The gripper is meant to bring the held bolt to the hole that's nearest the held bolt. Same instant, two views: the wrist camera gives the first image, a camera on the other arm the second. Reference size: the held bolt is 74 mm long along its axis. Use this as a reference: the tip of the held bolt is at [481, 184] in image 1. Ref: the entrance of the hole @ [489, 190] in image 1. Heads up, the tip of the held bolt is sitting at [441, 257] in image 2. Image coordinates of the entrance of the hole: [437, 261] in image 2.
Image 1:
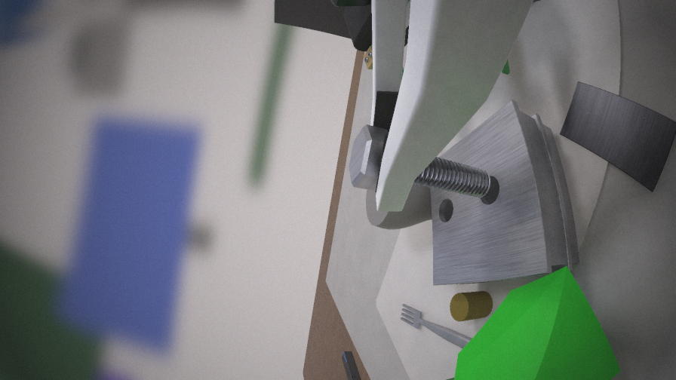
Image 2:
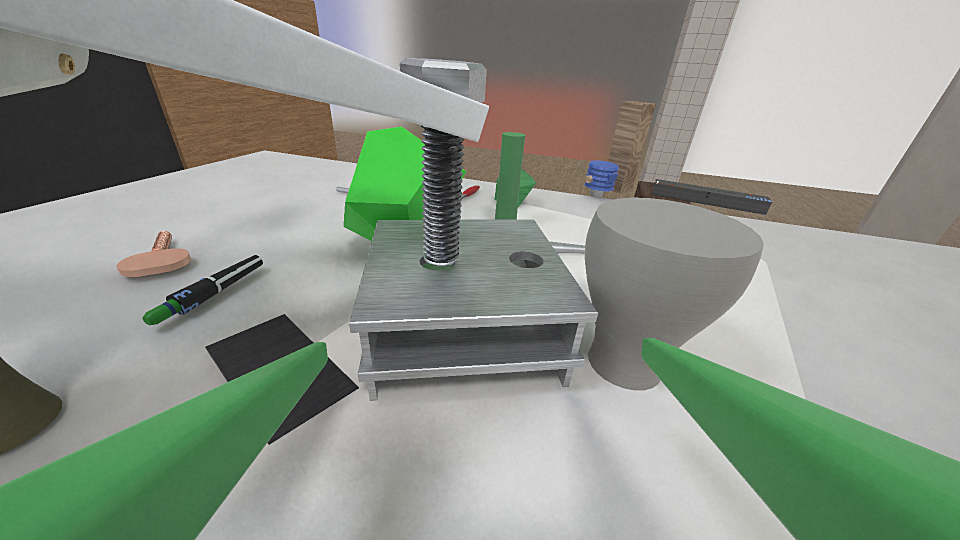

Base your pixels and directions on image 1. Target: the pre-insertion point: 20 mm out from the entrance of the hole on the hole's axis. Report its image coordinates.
[463, 184]
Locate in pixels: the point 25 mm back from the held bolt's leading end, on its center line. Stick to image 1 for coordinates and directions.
[447, 175]
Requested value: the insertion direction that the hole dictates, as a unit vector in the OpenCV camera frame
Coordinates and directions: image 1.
[0.96, 0.15, 0.23]
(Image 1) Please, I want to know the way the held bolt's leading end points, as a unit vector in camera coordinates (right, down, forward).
[0.96, 0.17, 0.21]
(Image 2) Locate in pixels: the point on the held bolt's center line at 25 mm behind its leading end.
[442, 203]
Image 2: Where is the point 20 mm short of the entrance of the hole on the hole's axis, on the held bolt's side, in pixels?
[437, 219]
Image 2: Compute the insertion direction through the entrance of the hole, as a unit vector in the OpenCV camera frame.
[-0.05, 0.85, 0.52]
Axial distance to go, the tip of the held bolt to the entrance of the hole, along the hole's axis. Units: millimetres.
3.8 mm
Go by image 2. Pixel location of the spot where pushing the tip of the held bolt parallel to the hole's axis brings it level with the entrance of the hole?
[441, 265]
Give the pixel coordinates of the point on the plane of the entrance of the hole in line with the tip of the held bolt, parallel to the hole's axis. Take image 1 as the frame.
[486, 185]
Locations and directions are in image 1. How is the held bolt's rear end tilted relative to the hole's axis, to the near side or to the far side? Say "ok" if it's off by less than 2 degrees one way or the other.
ok
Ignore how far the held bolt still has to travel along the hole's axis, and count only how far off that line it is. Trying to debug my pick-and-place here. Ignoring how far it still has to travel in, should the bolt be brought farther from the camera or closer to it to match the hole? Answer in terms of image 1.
Closer
